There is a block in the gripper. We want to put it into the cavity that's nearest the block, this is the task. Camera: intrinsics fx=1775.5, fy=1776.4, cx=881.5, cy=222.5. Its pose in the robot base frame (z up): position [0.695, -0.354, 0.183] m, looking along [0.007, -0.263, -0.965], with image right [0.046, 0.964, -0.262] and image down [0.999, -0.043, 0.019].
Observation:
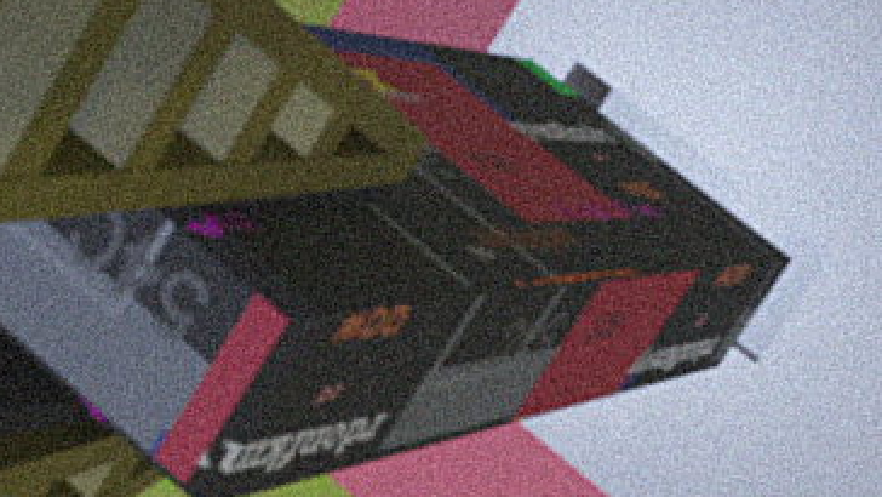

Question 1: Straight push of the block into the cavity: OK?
Yes. It's lined up and straight, so guide it straight in.
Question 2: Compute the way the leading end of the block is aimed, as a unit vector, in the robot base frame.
[0.00, 0.00, -1.00]
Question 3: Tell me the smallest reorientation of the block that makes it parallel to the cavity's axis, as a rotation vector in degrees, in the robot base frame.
[0, 0, 0]
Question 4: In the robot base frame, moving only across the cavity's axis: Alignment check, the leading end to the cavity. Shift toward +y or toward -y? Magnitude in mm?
0.0 mm
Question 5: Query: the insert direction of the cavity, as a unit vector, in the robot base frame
[0.00, 0.00, -1.00]
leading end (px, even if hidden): (628, 211)
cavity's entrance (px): (665, 209)
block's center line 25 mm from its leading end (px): (495, 214)
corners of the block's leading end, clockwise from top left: (539, 74), (781, 260), (720, 350), (482, 163)
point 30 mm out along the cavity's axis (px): (517, 214)
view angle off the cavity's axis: 22.2°
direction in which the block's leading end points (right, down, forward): [0.26, -0.02, 0.96]
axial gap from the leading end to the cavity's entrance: 8.5 mm
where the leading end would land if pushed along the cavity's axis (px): (665, 209)
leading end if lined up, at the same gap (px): (628, 210)
